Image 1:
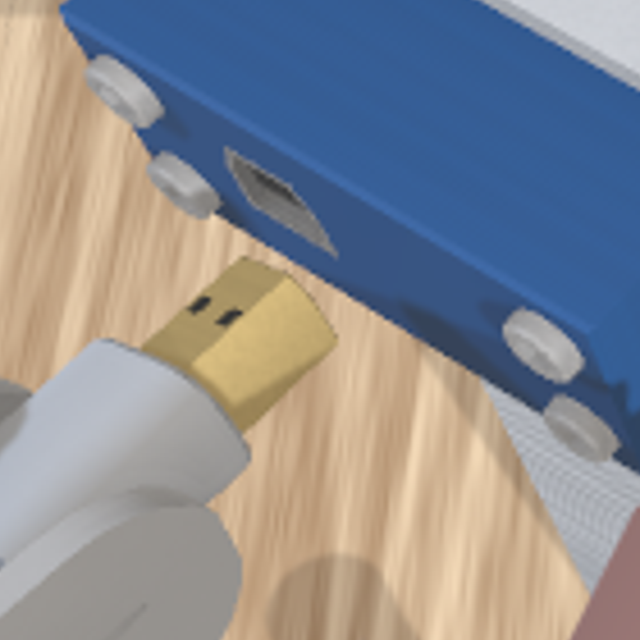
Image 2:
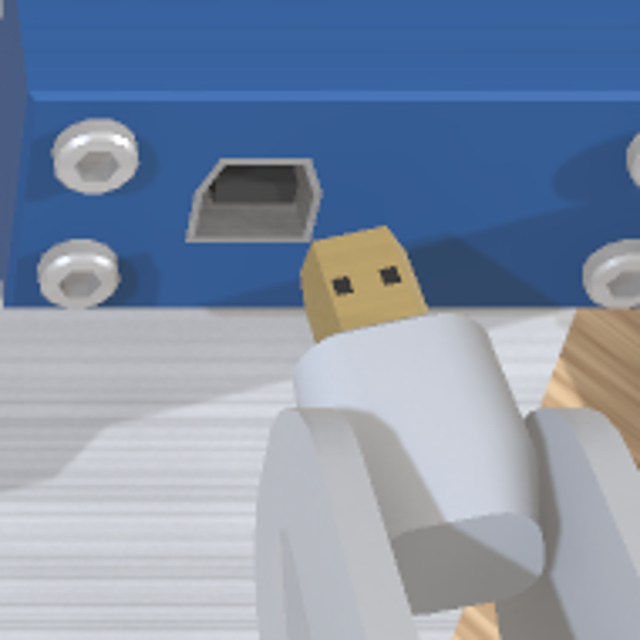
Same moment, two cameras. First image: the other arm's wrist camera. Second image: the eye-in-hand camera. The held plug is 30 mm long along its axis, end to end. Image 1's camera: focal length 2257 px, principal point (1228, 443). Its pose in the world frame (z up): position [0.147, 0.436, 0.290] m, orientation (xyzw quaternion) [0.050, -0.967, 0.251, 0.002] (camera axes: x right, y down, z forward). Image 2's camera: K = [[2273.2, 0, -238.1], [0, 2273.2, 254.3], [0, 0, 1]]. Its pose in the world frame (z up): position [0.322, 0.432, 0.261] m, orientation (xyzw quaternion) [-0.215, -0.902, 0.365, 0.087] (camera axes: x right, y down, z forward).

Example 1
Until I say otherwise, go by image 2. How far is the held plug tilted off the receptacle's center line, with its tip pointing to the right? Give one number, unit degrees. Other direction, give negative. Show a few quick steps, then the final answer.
Tip at (352, 266)
30 mm back along its center line: (457, 559)
If it were straight, that would be at (432, 587)
The difference has a component of 29.6 px to the right
At about 15.41 px/mm, that's 29.6 / 15.41 = 1.9 mm
Its tail end leans asin(1.9 / 30) = 4° that way, so its tip points to the left
Final answer: -4

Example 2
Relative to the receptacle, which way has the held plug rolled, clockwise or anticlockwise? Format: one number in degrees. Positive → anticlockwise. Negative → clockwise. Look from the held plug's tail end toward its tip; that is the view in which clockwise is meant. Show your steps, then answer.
Across its tip, its midline runs from (300, 277) to (404, 255)
Matched to the receptacle, that would run from (300, 268) to (404, 265)
So it's rolled about 14° anticlockwise
Final answer: 14

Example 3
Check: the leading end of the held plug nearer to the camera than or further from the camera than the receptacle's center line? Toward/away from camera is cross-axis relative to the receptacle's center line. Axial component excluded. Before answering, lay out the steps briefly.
Image 2: tip at (352, 266), receptacle at (256, 201)
Image 1: tip at (287, 295), receptacle at (276, 198)
Let g be the gap along the axis, d the offset away from image 2's camera, and s the offset to the right in image 2
s ≈ 5.9 mm
In image 2 it looks 6.4 mm out along the axis: 0.72 g + 0.7 d - 0.02 s = 6.4
In image 1 it looks 5.8 mm across the axis (down is positive): 0.83 d + 0.55 s = 5.8
Solving: g = 6.1 mm, d = 3.1 mm
Final answer: Further

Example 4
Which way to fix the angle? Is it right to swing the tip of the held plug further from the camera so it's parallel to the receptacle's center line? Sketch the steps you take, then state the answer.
If it were straight, the held plug would be seen about 48° from end-on
It's seen about 44° from end-on
Its tail end leans 48 - 44 = 4° nearer to the camera, so its tip points further from the camera
Final answer: No
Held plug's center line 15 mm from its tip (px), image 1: (148, 424)
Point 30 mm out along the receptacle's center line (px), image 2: (322, 506)
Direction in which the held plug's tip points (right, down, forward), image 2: [-0.04, -0.65, 0.76]
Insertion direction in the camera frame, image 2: [0.00, -0.72, 0.70]
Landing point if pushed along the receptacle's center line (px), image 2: (338, 210)
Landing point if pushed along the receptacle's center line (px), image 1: (340, 242)
